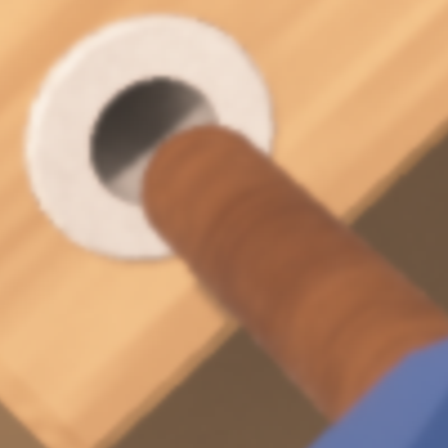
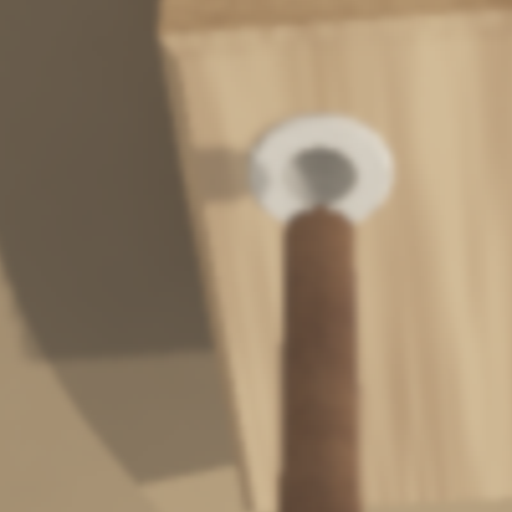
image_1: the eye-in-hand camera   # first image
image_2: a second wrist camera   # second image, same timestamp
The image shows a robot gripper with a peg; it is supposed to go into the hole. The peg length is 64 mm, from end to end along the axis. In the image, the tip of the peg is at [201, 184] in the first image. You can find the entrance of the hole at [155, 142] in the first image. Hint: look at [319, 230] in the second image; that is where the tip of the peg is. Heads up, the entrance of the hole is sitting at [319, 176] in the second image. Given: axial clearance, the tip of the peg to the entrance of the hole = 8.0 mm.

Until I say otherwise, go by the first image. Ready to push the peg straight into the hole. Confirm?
Yes. It's lined up and straight, so slide it straight in.
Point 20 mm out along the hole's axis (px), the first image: [273, 256]
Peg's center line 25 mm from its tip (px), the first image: [368, 347]
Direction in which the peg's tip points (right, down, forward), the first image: [-0.45, -0.25, 0.86]
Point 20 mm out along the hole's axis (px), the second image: [319, 315]
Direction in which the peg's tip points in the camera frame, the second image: [0.00, -0.70, 0.71]
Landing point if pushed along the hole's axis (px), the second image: [319, 177]
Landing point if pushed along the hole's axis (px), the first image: [157, 141]
